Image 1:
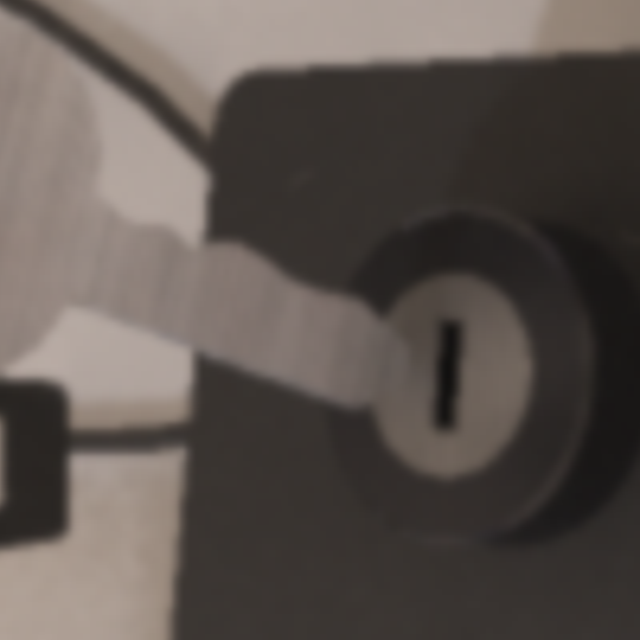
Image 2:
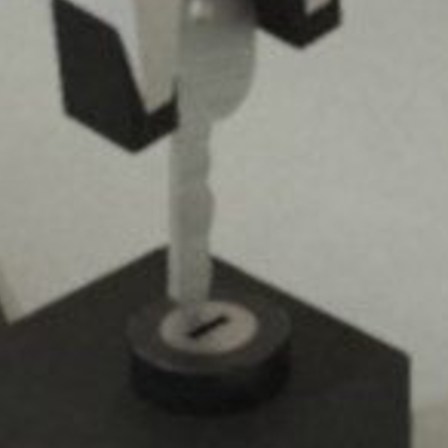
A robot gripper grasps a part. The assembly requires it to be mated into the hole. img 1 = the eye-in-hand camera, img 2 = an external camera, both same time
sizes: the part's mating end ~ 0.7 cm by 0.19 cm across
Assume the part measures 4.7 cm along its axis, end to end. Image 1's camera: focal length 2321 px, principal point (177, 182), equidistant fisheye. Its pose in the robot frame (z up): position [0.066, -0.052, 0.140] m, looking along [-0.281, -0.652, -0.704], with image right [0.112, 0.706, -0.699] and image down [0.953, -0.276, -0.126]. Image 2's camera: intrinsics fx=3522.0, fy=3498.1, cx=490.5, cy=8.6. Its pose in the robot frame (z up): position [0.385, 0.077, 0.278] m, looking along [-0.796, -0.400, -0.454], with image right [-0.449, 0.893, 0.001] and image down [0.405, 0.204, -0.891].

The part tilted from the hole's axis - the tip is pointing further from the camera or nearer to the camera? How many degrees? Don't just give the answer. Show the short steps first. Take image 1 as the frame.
If it were straight, the part would be seen about 39° from end-on
It's seen about 49° from end-on
Its rear end leans 49 - 39 = 10° further from the camera, so its tip points nearer to the camera
=> Nearer, 10 deg
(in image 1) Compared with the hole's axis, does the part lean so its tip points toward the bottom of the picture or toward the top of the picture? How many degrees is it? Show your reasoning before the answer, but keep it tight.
Tip at (398, 365)
30 mm back along its center line: (29, 222)
If it were straight, that would be at (59, 328)
The difference has a component of 104.3 px toward the top of the picture
At about 17.61 px/mm, that's 104.3 / 17.61 = 5.9 mm
Its rear end leans asin(5.9 / 30) = 11° that way, so its tip points toward the bottom of the picture
=> Down, 11 deg
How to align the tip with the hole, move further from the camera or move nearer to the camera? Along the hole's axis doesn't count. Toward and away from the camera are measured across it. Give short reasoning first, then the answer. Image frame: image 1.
Image 1: tip at (398, 365), hole at (448, 374)
Image 2: tip at (191, 313), hole at (208, 327)
Let g be the gap along the axis, d the offset away from image 1's camera, and s the offset downward in image 1
s ≈ -0.3 mm
In image 1 it looks 3.3 mm out along the axis: 0.62 g + 0.79 d = 3.3
In image 2 it looks 2.1 mm out along the axis: 0.85 g + 0.41 d - 0.34 s = 2.1
Solving: g = 0.5 mm, d = 3.8 mm
=> Nearer
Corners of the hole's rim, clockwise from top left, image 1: (440, 318), (465, 319), (456, 432), (431, 430)
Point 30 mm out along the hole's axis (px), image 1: (112, 339)
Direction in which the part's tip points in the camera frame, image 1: [0.76, 0.32, 0.56]
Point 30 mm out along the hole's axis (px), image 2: (200, 135)
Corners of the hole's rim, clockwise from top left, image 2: (183, 335), (222, 314), (233, 319), (194, 340)
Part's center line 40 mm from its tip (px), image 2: (194, 30)
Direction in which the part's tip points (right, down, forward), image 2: [-0.03, 0.98, 0.22]
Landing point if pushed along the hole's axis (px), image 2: (191, 316)
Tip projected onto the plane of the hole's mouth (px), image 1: (403, 366)
